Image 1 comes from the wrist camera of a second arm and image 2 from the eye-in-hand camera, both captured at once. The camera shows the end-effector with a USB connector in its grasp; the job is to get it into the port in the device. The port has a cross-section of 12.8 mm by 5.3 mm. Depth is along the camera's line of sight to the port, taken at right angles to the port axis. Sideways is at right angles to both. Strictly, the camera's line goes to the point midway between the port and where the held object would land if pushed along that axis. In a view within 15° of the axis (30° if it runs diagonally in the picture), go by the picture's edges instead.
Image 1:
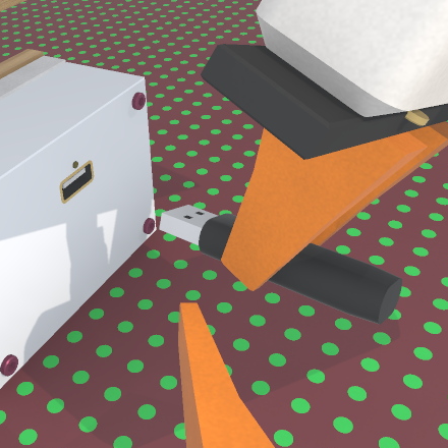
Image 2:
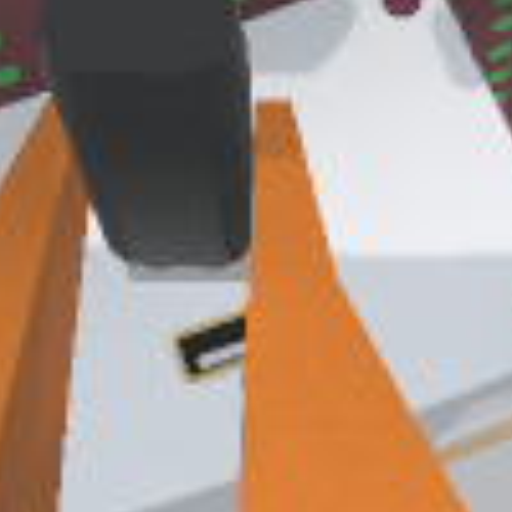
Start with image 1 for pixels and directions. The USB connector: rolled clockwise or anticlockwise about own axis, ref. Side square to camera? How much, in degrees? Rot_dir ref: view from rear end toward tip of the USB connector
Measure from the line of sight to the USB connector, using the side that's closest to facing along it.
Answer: anticlockwise, 21.8°

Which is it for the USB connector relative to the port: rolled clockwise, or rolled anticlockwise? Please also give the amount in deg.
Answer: clockwise, 20.3°

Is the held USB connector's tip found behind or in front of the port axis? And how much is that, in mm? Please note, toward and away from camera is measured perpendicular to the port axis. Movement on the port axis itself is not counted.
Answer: behind, 0.9 mm

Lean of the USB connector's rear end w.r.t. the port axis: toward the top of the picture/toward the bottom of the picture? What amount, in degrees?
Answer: down, 3.1°

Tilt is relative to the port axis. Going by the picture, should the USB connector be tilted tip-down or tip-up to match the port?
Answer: tip-down

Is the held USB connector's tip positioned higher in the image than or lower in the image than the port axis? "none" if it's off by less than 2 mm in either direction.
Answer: none

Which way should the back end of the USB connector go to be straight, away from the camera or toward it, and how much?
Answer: Away from the camera, 4.3 degrees.

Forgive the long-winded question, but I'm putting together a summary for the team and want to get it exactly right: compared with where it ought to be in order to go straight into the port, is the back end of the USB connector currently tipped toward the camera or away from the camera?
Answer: Toward
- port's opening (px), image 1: (77, 181)
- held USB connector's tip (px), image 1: (173, 216)
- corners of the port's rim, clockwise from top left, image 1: (61, 184), (90, 162), (92, 178), (63, 201)
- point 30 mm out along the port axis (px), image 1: (171, 211)
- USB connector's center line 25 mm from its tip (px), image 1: (262, 251)
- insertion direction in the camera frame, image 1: [-0.82, -0.20, 0.54]
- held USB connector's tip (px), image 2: (189, 261)
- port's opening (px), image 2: (232, 341)
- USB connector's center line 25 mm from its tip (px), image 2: (170, 173)
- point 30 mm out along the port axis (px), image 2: (194, 276)
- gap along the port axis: 30.6 mm
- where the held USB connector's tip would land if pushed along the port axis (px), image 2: (229, 330)
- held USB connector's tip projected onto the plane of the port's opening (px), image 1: (77, 186)
